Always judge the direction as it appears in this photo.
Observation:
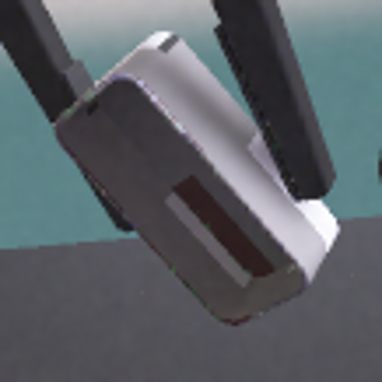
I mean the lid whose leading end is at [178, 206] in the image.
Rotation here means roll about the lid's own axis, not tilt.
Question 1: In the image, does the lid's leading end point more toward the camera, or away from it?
Toward
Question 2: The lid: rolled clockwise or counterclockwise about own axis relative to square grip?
Counterclockwise
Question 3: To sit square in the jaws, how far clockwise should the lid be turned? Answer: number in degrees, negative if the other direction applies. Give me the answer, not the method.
+19
